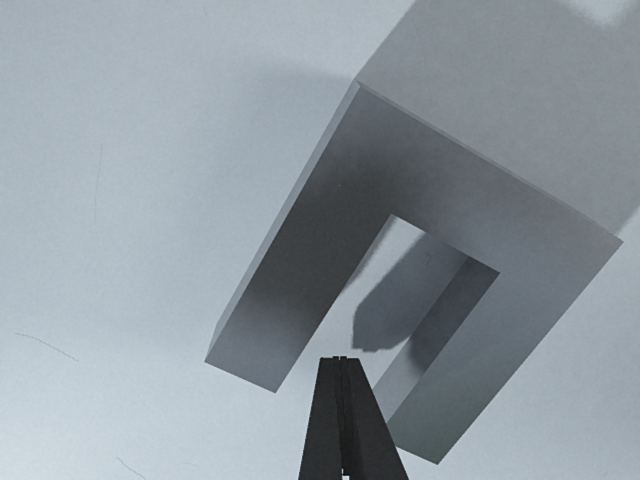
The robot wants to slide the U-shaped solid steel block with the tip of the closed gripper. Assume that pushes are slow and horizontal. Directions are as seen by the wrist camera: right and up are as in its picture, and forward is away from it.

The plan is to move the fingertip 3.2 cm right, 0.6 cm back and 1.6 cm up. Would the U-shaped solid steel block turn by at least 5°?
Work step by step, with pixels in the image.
The push goes from (338, 375) to (450, 325).
In the image, it goes mostly right.
The center of mass is at (408, 272).
The push's line passes below the center of mass.
Pushing right, below the center of mass, turns it counterclockwise.
Answer: Yes.
